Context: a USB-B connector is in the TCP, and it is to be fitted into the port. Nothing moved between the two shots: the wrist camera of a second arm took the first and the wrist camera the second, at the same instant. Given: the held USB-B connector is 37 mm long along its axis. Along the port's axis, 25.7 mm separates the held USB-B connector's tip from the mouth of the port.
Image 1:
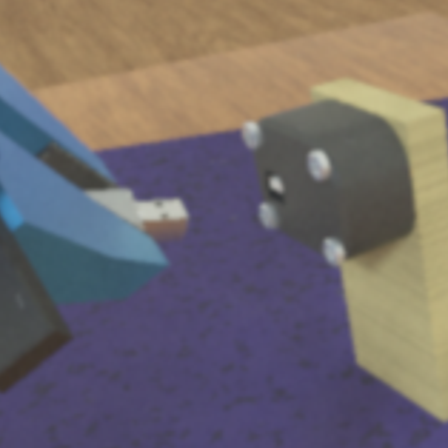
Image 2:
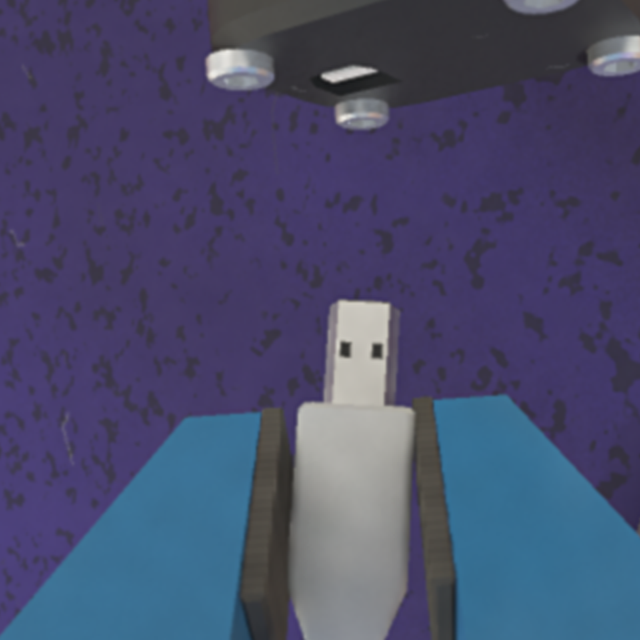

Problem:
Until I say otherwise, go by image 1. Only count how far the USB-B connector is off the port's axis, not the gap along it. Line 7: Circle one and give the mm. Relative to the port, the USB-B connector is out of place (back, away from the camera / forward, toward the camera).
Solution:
Back, away from the camera, 0.7 mm
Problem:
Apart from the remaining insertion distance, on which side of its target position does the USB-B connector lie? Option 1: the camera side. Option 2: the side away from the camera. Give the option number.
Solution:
2
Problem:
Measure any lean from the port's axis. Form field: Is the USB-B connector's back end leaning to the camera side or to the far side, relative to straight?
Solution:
The back end leans 6.1° to the camera side.
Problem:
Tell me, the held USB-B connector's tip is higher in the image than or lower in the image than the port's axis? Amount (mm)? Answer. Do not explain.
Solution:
0.2 mm lower
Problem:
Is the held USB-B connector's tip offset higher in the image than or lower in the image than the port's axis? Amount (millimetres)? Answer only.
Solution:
0.2 mm lower
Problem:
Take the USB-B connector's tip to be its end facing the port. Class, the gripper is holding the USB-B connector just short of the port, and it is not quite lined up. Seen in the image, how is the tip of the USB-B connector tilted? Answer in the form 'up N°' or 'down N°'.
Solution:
down 13.0°
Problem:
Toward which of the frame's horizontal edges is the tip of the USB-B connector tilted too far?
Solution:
Toward the bottom edge
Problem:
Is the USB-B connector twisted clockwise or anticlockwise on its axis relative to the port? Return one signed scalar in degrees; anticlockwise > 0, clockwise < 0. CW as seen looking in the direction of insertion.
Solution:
-32.2
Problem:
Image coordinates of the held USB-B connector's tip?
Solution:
(180, 218)
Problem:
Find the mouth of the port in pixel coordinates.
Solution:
(274, 186)
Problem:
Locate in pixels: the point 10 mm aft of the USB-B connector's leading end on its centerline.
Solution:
(140, 221)
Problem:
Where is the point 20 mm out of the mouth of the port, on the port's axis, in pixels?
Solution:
(202, 210)
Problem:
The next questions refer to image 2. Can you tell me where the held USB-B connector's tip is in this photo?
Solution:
(365, 308)
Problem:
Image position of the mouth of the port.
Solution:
(351, 81)
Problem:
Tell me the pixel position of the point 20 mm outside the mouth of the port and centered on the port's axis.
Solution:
(363, 258)
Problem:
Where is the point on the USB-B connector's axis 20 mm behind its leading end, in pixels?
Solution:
(354, 482)
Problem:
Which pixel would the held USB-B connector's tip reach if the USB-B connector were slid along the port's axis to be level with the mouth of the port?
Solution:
(349, 82)
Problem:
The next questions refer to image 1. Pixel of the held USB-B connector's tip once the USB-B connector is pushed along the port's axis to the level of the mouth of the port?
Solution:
(273, 187)
